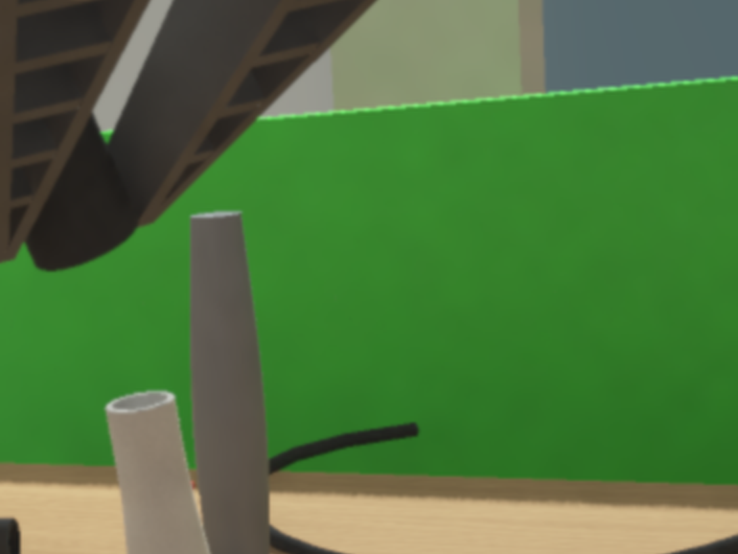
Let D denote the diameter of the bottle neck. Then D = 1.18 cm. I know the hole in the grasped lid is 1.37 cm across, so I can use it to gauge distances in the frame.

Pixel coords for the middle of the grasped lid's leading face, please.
[86, 243]

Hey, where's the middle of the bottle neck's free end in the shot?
[139, 401]

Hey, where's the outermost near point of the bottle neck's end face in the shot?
[141, 409]

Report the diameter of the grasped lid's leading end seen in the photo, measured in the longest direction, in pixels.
113 px

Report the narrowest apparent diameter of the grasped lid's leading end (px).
36 px

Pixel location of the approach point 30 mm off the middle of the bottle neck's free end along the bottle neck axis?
[108, 231]

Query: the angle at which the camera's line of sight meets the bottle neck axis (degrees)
76°

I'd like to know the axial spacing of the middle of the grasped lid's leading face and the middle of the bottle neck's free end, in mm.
29.5 mm

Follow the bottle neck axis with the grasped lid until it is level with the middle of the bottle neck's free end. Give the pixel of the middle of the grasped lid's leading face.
[118, 414]

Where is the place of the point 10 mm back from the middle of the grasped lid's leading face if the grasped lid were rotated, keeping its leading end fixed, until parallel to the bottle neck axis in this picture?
[75, 184]

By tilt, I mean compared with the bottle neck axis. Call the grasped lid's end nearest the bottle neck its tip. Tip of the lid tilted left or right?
Right

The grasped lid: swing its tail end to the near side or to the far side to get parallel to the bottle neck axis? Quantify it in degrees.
Far side, 10°

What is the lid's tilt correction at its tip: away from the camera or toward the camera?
The tip needs 10° toward the camera.

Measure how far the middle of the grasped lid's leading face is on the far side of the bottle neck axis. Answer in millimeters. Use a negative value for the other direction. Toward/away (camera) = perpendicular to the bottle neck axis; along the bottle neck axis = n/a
-6.0

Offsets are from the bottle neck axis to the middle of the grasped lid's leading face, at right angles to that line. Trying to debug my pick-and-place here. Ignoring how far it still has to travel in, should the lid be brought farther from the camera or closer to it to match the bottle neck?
Farther

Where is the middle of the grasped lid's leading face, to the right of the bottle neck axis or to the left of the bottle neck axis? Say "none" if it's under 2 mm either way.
Left

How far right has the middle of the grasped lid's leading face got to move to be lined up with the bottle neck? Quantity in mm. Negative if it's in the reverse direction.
+3.9
